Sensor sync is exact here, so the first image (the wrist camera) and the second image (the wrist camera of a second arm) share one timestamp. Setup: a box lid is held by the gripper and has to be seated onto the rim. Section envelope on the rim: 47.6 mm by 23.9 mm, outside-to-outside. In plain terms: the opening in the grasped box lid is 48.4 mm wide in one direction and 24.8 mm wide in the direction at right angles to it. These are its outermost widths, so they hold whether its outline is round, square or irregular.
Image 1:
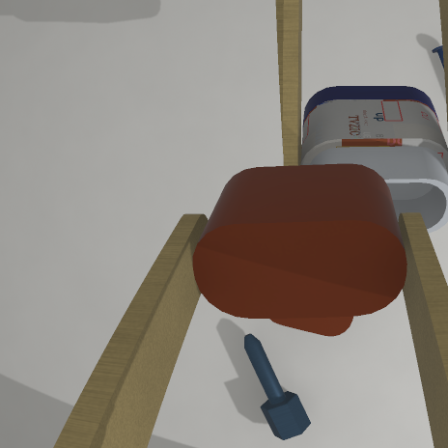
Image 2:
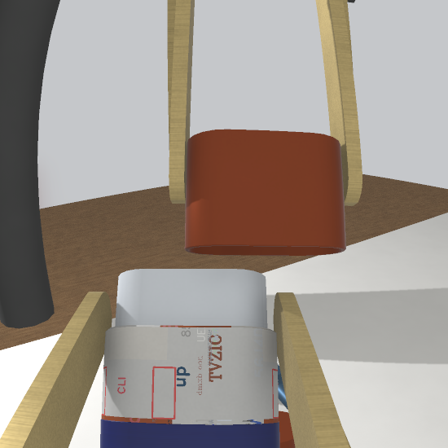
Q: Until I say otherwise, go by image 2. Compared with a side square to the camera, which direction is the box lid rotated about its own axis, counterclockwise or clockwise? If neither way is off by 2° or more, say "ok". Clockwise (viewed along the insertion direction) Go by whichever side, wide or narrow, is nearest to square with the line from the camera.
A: Counterclockwise
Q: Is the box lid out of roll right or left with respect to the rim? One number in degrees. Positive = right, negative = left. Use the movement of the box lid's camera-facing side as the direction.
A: 2
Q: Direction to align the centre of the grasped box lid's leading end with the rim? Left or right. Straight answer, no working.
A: Left
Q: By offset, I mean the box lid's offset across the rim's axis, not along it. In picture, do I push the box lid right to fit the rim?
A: No
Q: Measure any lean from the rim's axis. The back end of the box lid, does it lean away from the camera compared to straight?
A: No
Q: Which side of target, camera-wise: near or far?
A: Near.
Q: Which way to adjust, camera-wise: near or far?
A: Far.
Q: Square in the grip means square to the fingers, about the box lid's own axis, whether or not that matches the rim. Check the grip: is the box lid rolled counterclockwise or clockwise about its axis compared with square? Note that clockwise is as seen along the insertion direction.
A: Counterclockwise
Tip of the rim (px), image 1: x=381, y=209
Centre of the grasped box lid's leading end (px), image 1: x=305, y=207
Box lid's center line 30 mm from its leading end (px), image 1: x=299, y=262
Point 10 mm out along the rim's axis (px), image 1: x=384, y=231
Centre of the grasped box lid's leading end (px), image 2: x=265, y=251
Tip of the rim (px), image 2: x=192, y=280
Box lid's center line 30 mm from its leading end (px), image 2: x=264, y=159
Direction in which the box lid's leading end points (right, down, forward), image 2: [-0.01, 0.99, -0.11]
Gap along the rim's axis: 7.3 mm
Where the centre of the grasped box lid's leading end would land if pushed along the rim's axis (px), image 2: x=266, y=273
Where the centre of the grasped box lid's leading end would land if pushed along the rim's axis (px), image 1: x=306, y=191
